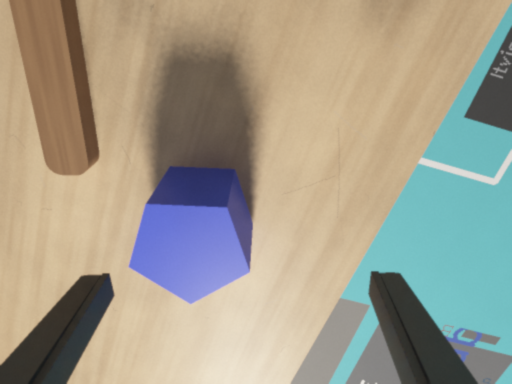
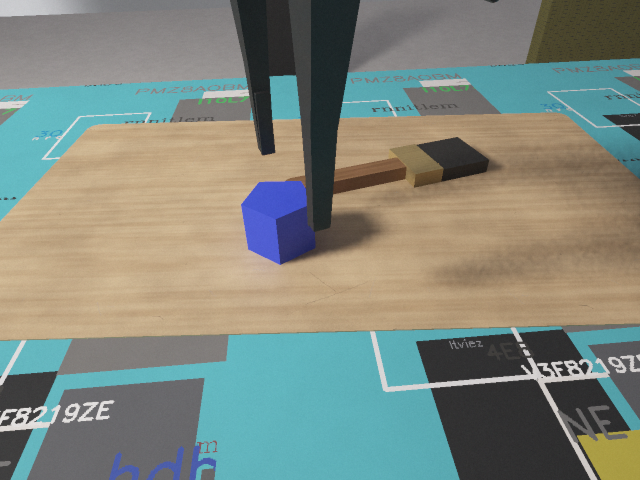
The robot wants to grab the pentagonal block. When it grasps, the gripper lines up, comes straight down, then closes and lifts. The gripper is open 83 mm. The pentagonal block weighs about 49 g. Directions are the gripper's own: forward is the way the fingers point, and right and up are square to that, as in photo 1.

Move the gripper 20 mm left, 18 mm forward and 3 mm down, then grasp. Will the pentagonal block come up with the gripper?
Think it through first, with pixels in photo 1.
Open fingertips: [80, 259] and [302, 257]
Their height above the table: 40 mm
Way in: clear.
Between the pads: nothing. They close 2 mm short of it.
Answer: No
